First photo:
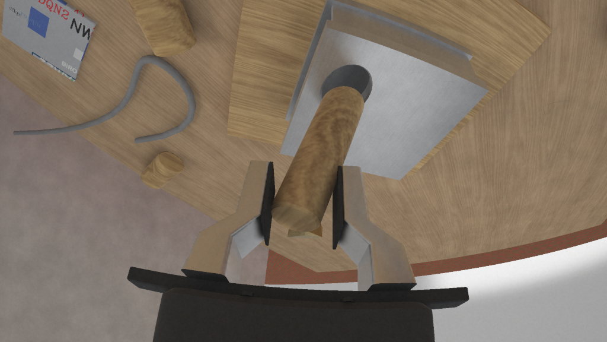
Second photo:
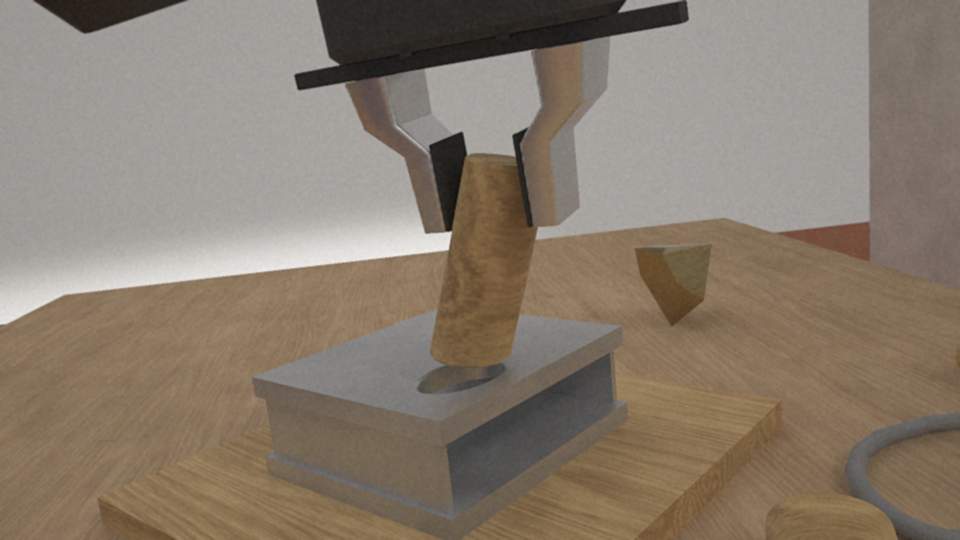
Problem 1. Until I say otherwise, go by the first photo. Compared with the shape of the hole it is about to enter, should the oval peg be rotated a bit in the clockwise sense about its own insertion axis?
No
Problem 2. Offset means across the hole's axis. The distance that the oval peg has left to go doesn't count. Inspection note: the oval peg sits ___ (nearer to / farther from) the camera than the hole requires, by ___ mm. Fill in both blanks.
Farther from, 5 mm
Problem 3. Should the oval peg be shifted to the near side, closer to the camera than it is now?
Yes
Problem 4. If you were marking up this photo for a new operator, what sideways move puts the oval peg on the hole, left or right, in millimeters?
Right, 2 mm
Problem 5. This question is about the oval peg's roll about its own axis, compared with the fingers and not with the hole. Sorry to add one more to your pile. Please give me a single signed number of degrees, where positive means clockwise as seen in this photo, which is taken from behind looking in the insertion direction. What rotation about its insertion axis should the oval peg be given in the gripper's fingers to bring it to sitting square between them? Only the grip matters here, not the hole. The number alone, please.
-17
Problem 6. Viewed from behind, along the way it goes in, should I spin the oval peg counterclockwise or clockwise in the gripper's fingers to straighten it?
counterclockwise
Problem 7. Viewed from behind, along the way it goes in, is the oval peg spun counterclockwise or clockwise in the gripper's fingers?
clockwise
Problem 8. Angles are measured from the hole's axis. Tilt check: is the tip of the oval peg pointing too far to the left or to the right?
right
